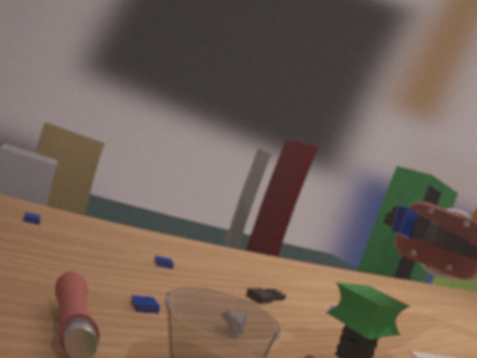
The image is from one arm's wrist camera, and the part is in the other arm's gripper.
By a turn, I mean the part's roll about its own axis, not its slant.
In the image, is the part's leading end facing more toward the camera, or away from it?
Toward
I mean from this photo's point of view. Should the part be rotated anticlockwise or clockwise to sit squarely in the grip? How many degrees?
Clockwise, 8°
